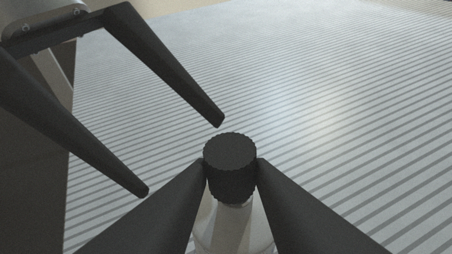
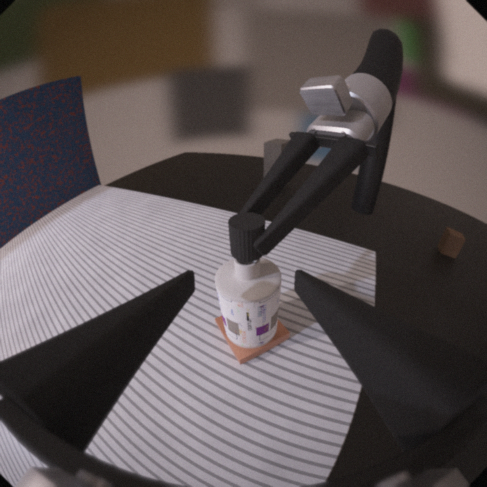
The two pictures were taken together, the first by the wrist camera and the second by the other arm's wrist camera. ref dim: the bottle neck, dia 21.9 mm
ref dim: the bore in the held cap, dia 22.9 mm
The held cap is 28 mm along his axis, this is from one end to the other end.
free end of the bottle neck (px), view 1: (235, 192)
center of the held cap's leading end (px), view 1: (232, 183)
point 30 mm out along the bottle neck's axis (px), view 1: (235, 158)
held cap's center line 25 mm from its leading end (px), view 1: (229, 153)
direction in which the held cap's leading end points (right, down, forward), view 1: [0.06, 0.77, 0.64]
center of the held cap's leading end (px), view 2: (247, 251)
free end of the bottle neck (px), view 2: (246, 258)
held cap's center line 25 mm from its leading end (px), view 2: (246, 224)
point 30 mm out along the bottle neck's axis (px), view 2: (244, 226)
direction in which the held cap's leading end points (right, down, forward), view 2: [0.04, 0.82, 0.58]
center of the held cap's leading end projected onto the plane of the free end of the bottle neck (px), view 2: (248, 259)
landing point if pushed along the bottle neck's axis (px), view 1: (232, 192)

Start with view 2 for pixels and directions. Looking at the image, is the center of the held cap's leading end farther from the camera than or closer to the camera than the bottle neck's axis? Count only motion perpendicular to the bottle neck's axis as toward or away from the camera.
closer

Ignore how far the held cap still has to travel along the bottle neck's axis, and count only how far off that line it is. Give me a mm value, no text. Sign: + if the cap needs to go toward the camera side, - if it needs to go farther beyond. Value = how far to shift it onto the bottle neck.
-2

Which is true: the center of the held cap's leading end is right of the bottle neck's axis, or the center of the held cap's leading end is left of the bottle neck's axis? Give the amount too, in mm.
right, 1 mm

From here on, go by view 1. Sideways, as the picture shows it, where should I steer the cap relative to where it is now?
Further right
